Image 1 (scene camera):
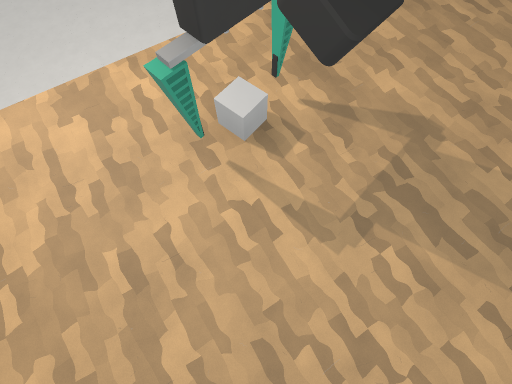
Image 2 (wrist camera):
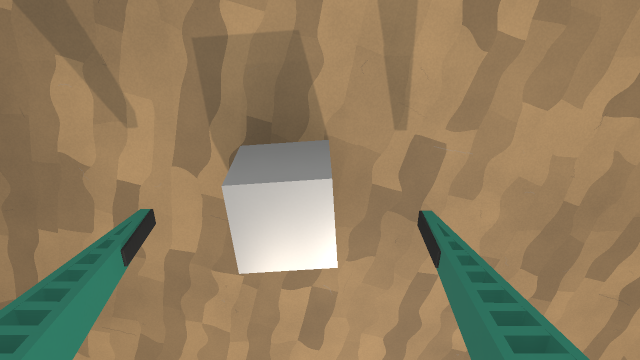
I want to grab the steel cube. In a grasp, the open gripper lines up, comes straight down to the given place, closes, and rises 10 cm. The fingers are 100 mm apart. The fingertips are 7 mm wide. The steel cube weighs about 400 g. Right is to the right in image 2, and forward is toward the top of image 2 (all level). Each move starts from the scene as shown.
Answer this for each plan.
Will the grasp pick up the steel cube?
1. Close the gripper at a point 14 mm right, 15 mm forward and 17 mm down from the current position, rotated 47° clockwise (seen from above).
No
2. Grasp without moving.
Yes
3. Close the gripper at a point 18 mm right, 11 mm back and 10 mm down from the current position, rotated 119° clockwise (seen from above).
No
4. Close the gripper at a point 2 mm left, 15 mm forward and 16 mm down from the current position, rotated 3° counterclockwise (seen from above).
Yes
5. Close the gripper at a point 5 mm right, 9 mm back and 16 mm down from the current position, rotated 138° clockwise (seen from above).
No
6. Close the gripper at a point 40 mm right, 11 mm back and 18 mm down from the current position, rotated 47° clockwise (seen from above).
No
